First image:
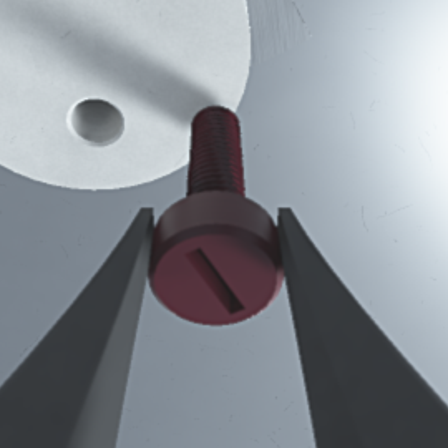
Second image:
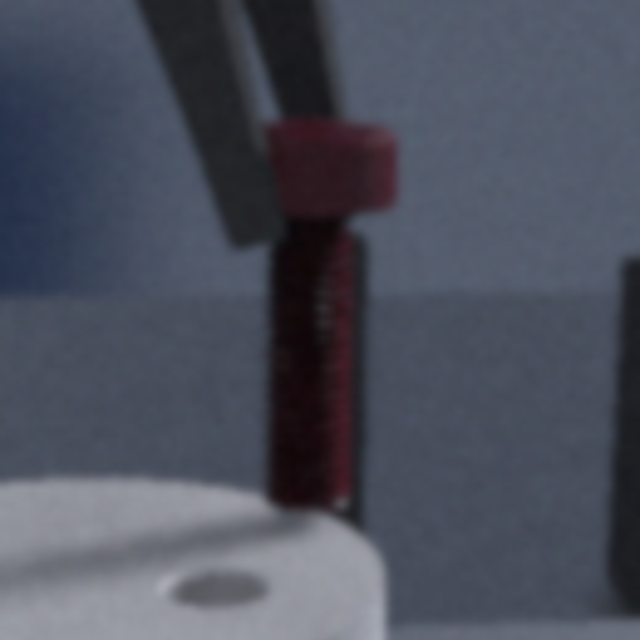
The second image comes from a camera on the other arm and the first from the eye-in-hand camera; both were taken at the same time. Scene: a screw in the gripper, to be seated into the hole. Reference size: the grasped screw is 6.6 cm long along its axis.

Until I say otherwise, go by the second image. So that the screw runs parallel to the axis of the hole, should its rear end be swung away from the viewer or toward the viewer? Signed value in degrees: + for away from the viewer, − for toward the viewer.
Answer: 0
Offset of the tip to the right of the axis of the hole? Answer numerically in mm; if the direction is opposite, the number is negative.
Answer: 16
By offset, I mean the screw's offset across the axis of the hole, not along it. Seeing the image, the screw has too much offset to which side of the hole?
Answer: The right
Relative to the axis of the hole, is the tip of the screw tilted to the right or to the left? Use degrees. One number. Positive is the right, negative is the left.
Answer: 0
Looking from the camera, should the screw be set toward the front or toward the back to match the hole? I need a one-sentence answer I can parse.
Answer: It should be set toward the front.
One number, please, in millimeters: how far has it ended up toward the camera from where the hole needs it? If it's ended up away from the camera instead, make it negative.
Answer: -35 mm
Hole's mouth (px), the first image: (95, 122)
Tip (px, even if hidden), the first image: (215, 125)
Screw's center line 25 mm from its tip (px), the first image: (215, 172)
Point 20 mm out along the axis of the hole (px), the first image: (84, 157)
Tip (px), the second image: (306, 501)
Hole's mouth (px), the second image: (214, 587)
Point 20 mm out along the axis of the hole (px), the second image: (213, 469)
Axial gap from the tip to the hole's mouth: 4 mm
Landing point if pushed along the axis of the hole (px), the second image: (306, 519)
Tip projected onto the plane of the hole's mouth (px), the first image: (215, 120)
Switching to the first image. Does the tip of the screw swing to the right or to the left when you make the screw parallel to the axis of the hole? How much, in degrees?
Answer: 0 degrees
